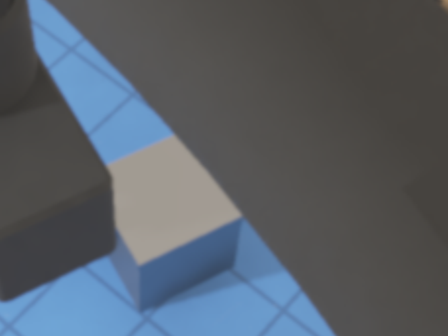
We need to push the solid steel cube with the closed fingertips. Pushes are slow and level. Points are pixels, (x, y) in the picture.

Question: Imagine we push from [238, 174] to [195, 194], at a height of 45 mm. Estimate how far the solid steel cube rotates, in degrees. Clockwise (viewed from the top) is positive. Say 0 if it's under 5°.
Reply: 0
